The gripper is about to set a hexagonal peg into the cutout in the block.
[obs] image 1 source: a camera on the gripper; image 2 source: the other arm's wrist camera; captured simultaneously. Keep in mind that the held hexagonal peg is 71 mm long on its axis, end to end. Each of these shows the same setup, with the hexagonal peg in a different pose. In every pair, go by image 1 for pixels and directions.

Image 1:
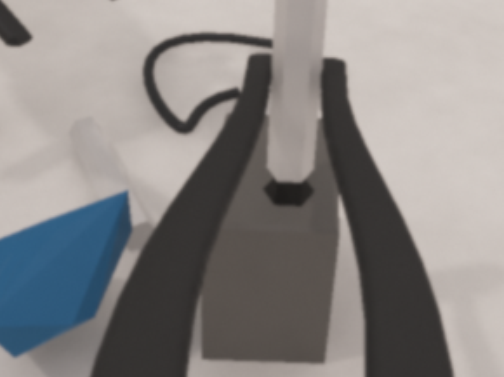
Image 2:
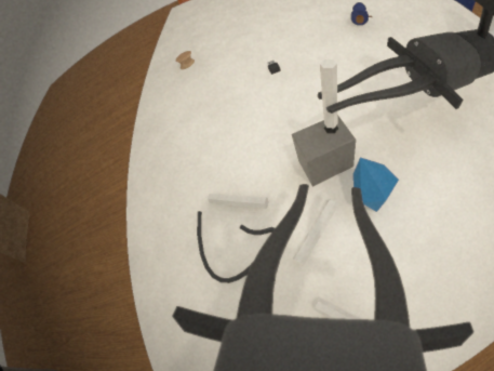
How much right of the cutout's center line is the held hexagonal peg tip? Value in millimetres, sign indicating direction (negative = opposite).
0.0

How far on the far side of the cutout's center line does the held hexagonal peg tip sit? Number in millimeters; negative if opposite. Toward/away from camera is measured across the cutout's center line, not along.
0.0

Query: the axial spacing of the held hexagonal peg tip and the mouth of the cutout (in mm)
7.8 mm

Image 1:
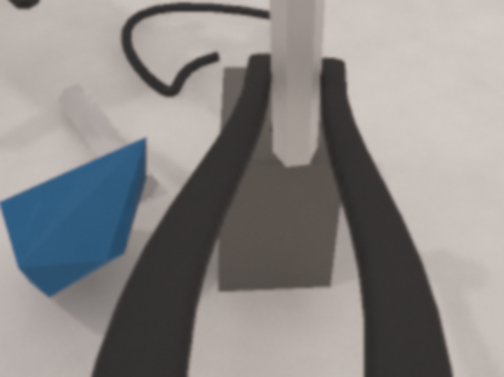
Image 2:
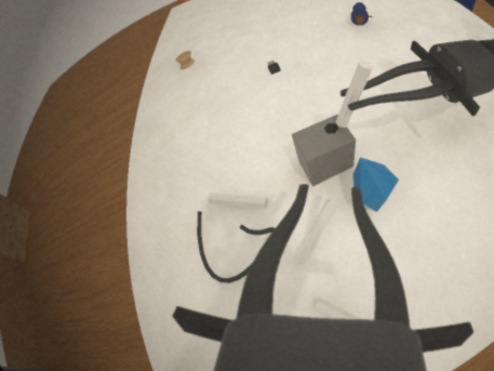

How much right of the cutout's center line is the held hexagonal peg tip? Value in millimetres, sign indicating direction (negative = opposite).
+0.8

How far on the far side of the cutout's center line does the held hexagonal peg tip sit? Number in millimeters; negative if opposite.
-11.8

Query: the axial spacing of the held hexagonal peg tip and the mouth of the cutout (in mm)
1.9 mm

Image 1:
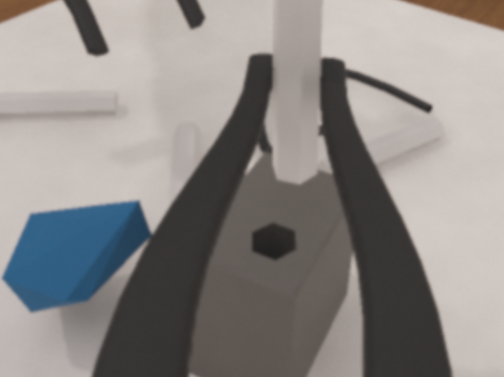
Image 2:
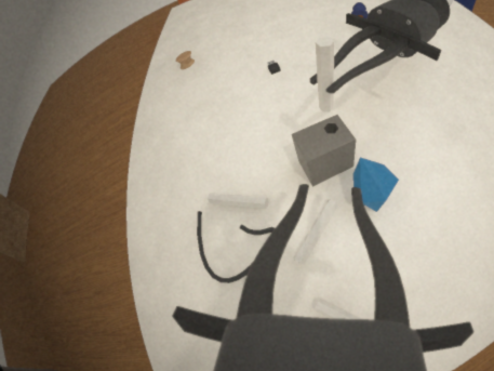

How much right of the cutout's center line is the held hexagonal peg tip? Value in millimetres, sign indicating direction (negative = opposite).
+4.7

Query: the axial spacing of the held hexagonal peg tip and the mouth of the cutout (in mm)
27.4 mm
